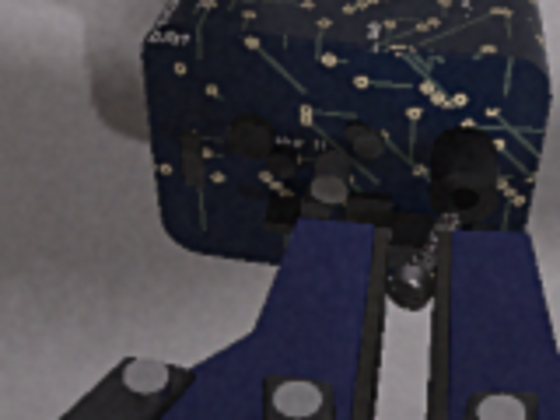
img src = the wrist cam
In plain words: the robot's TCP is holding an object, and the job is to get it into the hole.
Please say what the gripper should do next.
Tilt the object's tail end 18 deg right and 5 deg away from the camera, pivoting on its tip. Shift the object 1.8 mm right and 2.8 mm toward the camera. Then push it straight in.
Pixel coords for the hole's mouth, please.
(464,198)
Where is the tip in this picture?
(450,220)
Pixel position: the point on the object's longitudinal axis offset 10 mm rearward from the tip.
(424,264)
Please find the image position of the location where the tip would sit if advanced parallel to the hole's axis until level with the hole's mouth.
(450,213)
